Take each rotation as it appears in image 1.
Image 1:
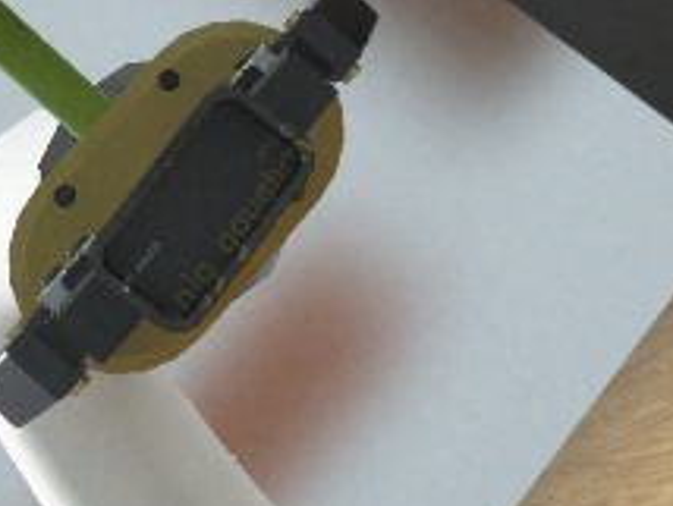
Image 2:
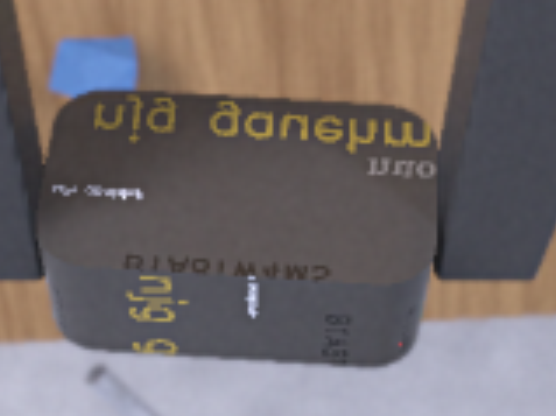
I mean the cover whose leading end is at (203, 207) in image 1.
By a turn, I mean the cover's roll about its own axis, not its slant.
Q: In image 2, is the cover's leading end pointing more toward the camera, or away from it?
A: Away
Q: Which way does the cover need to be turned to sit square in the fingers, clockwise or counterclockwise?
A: Clockwise
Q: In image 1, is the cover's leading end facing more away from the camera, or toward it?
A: Toward
